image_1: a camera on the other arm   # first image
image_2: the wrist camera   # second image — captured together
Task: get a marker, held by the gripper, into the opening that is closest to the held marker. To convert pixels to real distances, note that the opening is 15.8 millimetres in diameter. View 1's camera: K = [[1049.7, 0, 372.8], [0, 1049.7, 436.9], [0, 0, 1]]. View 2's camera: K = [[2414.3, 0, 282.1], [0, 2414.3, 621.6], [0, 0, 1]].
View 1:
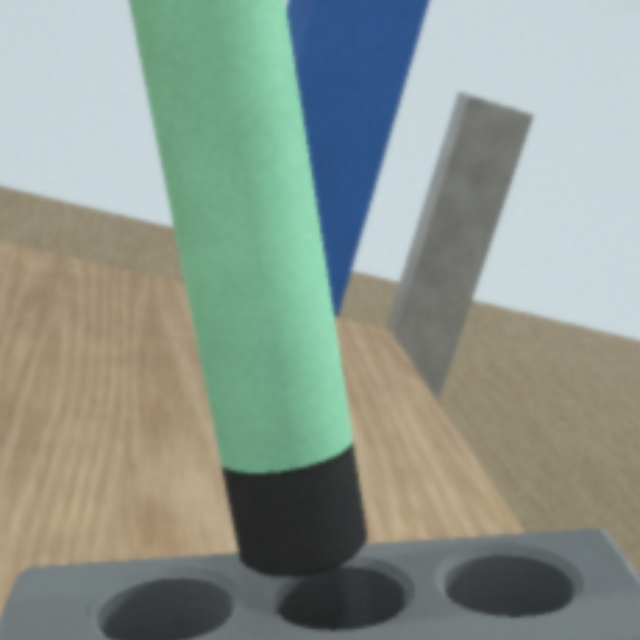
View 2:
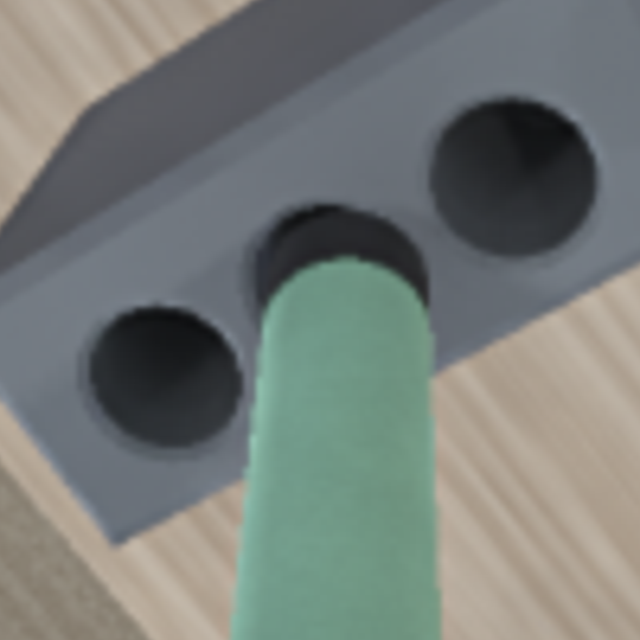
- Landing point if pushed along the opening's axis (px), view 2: (357, 256)
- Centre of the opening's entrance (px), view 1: (339, 590)
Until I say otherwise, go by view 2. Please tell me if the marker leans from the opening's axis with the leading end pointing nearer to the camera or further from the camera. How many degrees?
Further, 3°
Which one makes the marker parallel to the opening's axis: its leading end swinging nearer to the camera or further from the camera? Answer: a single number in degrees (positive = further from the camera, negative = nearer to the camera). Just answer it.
-3
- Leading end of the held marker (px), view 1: (304, 552)
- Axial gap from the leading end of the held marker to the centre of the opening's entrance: 6.0 mm
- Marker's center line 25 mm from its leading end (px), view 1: (267, 341)
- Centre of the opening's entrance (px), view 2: (331, 286)
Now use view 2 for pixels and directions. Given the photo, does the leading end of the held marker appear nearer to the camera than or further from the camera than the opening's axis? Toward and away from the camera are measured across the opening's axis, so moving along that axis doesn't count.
Nearer
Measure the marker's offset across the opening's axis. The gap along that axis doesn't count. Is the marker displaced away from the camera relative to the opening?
No
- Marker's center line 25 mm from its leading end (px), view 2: (344, 398)
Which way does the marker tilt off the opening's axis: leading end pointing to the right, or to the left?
Left
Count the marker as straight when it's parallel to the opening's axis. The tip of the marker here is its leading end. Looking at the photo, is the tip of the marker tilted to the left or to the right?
To the left.
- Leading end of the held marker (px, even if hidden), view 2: (348, 281)
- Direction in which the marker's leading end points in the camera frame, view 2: [0.04, -0.51, 0.86]
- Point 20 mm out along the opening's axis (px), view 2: (296, 376)
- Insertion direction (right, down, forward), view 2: [0.17, -0.52, 0.84]
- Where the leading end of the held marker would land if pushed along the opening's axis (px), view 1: (307, 598)
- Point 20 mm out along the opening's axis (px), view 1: (334, 433)
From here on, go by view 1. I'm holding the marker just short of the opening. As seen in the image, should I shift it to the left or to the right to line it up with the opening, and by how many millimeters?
To the right, 3.9 mm
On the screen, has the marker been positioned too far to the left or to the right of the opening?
It has been positioned too far to the left.
